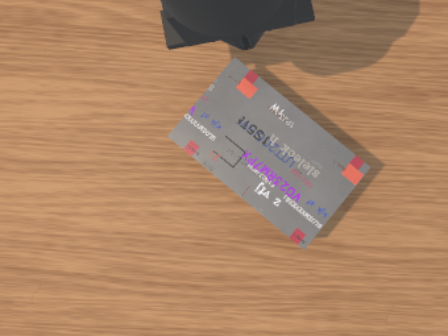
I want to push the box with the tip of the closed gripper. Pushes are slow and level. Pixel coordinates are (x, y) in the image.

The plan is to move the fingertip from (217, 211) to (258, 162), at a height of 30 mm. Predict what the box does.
It slides along with almost no turn.
